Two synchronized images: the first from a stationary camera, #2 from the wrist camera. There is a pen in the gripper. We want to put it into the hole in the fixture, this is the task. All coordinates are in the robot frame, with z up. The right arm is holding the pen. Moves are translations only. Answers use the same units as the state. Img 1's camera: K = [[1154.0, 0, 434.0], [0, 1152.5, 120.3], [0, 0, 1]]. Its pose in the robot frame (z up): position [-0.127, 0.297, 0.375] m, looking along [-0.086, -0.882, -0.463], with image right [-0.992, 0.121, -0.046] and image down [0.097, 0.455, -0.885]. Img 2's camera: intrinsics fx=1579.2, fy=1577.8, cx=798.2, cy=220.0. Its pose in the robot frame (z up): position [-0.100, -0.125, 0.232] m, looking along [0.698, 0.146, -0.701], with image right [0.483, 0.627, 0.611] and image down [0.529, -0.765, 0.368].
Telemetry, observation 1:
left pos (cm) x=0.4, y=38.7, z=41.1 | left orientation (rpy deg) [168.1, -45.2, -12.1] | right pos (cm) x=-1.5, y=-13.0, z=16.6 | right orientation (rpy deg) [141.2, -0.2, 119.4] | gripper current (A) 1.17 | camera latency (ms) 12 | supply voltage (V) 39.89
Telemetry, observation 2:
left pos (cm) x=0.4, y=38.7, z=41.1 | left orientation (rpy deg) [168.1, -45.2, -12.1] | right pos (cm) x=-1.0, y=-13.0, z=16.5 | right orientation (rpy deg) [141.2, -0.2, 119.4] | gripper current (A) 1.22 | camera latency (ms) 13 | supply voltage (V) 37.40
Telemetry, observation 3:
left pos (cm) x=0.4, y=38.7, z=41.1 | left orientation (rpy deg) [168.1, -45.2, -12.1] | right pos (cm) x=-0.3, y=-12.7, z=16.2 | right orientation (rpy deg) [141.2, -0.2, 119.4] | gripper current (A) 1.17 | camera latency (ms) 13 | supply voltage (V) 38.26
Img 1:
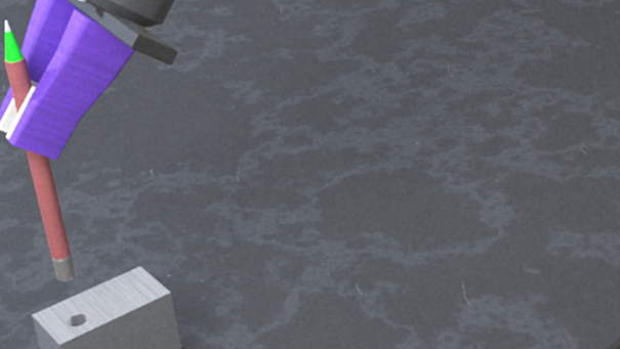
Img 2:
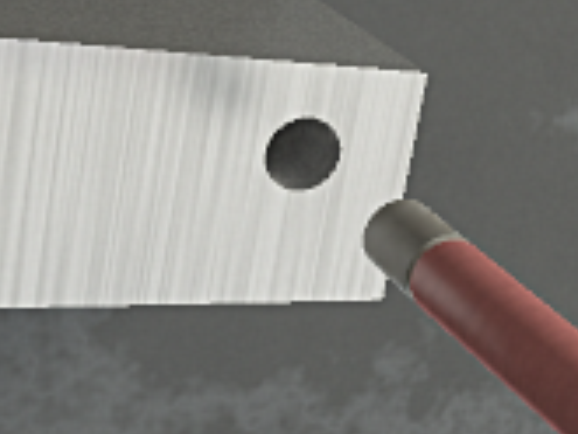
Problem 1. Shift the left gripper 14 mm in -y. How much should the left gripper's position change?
x=0.0, y=-1.4, z=0.0
